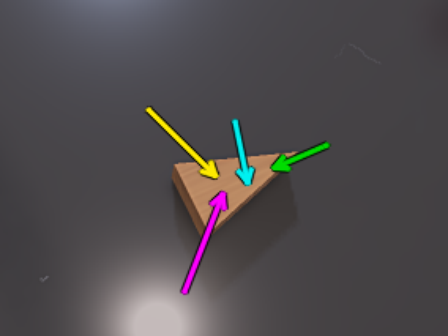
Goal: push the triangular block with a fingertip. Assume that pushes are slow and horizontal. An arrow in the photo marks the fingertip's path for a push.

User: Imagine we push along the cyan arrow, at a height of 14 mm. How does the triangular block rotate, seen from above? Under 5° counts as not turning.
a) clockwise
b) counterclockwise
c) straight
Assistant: a
